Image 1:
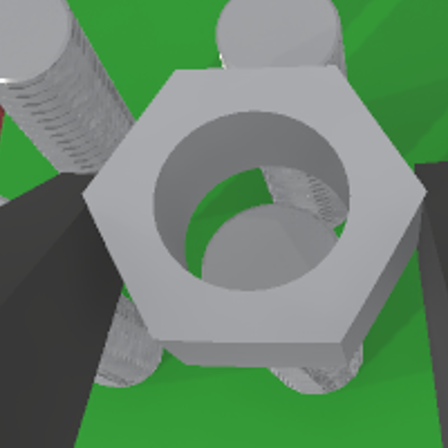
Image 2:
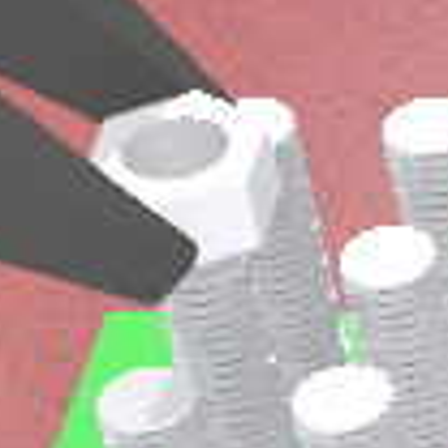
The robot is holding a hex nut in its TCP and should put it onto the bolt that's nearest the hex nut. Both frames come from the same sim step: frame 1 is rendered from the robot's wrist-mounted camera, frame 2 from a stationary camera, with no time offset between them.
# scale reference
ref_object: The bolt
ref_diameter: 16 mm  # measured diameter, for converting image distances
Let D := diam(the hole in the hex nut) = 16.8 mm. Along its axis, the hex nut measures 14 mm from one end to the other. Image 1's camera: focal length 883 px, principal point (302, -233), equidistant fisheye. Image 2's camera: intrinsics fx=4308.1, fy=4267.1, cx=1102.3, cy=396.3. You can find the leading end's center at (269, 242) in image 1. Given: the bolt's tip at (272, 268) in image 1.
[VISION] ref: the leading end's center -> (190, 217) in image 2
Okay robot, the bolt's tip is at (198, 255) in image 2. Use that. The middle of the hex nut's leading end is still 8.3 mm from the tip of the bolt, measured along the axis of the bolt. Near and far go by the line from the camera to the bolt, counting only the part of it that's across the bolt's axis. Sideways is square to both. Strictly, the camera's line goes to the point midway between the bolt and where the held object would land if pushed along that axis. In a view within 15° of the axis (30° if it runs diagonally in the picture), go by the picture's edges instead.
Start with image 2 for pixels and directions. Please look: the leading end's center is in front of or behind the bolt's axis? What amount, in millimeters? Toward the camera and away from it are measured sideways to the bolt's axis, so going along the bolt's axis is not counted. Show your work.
Image 2: leading end at (190, 217), bolt at (198, 255)
Image 1: leading end at (269, 242), bolt at (272, 268)
Let g be the gap along the axis, d the offset away from image 2's camera, and s the offset to the right in image 2
s ≈ 0.4 mm
In image 2 it looks 6.2 mm out along the axis: 0.8 g + 0.6 d = 6.2
In image 1 it looks 0.8 mm across the axis (right is positive): -1.0 d + 0.07 s = 0.8
Solving: g = 8.3 mm, d = -0.8 mm
So: In front, 0.8 mm
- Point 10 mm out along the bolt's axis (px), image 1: (260, 244)
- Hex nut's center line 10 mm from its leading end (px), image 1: (255, 211)
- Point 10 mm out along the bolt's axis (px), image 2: (185, 206)
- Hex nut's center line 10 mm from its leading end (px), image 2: (179, 166)
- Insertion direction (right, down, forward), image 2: [0.06, 0.76, 0.65]
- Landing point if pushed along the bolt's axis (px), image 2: (201, 258)
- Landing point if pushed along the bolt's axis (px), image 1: (278, 262)
